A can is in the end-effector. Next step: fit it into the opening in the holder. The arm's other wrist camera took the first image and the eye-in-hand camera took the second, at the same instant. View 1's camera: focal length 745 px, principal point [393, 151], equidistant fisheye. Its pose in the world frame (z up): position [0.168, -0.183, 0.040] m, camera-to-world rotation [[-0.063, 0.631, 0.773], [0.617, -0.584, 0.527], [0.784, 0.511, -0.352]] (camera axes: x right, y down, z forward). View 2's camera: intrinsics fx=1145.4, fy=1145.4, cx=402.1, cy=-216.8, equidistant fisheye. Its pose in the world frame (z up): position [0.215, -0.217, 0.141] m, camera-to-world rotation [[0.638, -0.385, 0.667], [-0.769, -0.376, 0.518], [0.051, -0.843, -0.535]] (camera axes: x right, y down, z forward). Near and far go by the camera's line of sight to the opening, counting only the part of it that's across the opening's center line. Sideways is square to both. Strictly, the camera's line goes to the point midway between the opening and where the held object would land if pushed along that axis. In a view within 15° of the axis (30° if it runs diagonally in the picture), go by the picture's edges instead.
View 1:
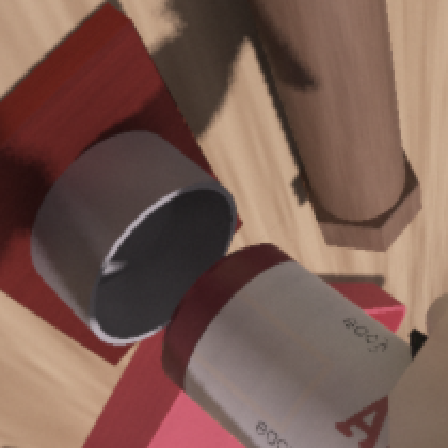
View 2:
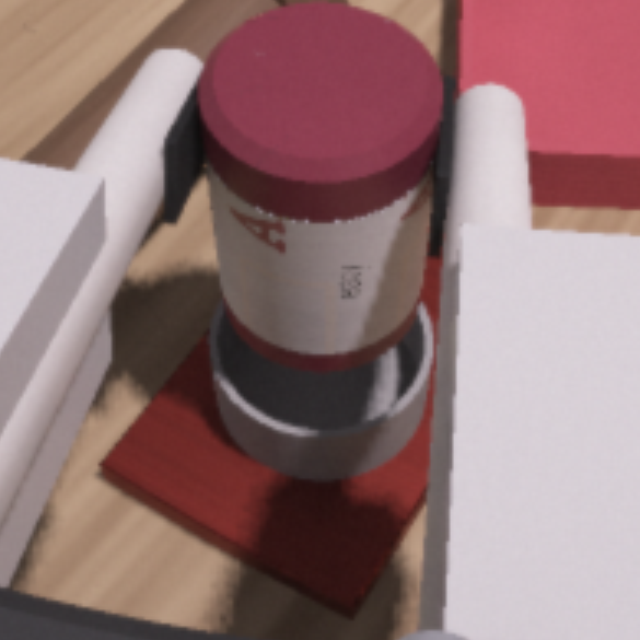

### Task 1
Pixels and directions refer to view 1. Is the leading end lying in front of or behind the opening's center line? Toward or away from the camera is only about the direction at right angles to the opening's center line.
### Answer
behind
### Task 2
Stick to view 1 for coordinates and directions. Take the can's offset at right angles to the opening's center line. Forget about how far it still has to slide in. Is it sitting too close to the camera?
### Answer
No
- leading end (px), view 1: [217, 307]
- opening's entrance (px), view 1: [166, 266]
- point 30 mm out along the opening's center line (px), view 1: [286, 368]
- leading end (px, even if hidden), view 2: [321, 293]
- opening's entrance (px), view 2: [321, 339]
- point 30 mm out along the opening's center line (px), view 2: [320, 237]
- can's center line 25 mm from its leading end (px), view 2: [320, 200]
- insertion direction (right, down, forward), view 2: [-0.05, 0.84, 0.54]
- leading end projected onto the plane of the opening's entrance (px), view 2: [321, 333]
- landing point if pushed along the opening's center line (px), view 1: [170, 266]
